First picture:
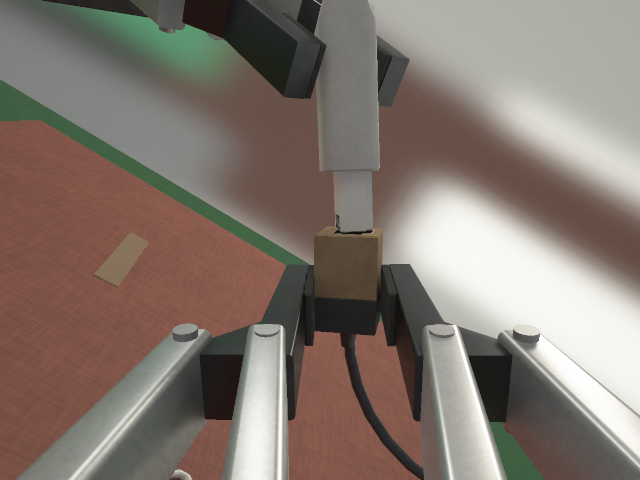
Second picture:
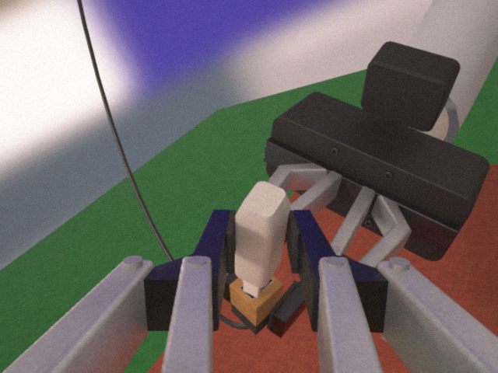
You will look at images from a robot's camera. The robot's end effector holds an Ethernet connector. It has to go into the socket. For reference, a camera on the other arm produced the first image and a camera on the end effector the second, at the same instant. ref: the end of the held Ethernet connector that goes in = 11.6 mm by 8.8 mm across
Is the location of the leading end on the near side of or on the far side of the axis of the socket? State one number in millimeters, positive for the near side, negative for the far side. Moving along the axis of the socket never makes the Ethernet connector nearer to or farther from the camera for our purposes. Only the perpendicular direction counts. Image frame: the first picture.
0

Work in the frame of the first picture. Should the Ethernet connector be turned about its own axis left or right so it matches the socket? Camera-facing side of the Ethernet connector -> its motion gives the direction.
Left

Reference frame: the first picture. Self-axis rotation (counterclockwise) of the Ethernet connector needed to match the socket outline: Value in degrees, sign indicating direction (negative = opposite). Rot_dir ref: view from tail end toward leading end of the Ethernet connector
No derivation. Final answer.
-16

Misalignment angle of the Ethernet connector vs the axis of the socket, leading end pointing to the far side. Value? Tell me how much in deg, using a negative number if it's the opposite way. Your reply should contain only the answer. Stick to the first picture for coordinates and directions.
-1

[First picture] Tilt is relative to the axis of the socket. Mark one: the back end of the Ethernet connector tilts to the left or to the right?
left

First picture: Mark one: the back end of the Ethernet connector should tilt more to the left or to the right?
right
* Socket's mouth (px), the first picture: (350, 231)
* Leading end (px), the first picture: (350, 229)
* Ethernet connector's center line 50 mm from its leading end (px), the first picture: (344, 29)
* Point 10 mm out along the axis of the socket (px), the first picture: (351, 192)
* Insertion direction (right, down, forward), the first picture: [-0.01, 0.99, 0.15]
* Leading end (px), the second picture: (256, 283)
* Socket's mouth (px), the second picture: (256, 284)
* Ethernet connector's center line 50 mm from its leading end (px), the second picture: (263, 210)
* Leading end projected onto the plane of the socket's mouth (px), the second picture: (256, 283)
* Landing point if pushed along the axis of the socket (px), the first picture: (350, 231)

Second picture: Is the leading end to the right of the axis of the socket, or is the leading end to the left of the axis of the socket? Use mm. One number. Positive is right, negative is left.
0

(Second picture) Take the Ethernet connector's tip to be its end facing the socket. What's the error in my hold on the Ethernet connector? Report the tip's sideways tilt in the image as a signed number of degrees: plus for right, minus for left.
-2°

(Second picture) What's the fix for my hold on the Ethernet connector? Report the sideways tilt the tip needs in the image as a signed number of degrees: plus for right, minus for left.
2°
